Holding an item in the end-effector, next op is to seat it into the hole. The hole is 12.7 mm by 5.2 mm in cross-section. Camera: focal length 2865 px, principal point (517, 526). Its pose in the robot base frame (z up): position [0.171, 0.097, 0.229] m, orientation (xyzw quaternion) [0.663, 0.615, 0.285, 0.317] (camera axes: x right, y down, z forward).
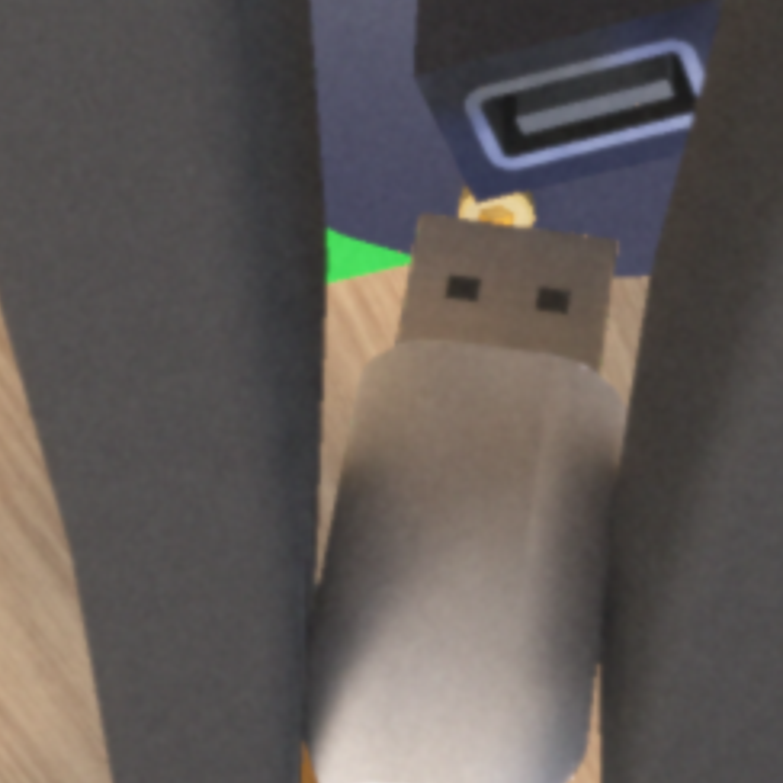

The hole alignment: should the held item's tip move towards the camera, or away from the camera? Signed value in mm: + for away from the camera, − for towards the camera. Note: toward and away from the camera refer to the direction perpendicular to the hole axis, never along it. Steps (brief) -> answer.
Tip at (516, 248), hole at (589, 105)
Gap along the axis ≈ 6.9 mm
Pushed straight in, it lands at (517, 168)
Its miss has a component of 63.1 px away from the camera
Scale that way ≈ 12.16 px/mm
Offset = 63.1 / 12.16 = 5.2 mm
So: -5.2

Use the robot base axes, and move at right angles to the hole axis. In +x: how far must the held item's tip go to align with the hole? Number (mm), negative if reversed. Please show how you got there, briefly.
Move right ≈ 4.4 mm, along [0.07, 1.00, 0.00]
Move away from the camera ≈ -5.2 mm, along [1.00, -0.07, 0.00]
x: 4.4 × 0.07 + -5.2 × 1.0 = -4.9 mm
So: -4.9

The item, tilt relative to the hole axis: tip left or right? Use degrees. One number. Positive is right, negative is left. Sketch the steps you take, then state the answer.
Tip at (516, 248)
30 mm back along its center line: (452, 658)
If it were straight, that would be at (509, 646)
The difference has a component of 58.0 px left
At about 18.64 px/mm, that's 58.0 / 18.64 = 3.1 mm
Its back end leans asin(3.1 / 30) = 6° that way, so its tip points right
So: 6

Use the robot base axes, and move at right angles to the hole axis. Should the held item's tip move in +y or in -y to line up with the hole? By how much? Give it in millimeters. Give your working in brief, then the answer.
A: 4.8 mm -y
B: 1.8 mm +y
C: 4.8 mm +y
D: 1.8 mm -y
Move right ≈ 4.4 mm, along [0.07, 1.00, 0.00]
Move away from the camera ≈ -5.2 mm, along [1.00, -0.07, 0.00]
y: 4.4 × 1.0 + -5.2 × -0.07 = 4.8 mm
So: C

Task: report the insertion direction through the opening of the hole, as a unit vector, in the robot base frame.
[0.00, 0.00, -1.00]

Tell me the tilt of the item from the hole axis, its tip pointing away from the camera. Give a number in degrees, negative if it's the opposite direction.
-3

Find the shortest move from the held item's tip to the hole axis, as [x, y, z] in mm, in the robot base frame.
[-4.9, 4.7, 0.0]

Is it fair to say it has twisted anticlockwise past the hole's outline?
No

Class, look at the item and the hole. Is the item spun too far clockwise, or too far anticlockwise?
clockwise

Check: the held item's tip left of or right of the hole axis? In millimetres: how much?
4.4 mm left

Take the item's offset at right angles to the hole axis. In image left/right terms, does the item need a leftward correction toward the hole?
No

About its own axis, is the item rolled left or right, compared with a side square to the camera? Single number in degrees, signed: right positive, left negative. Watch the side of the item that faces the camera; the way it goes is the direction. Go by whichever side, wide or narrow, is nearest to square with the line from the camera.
-2
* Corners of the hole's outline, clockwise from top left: (476, 100), (678, 48), (703, 110), (504, 160)
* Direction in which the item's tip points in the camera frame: [0.12, -0.79, 0.60]
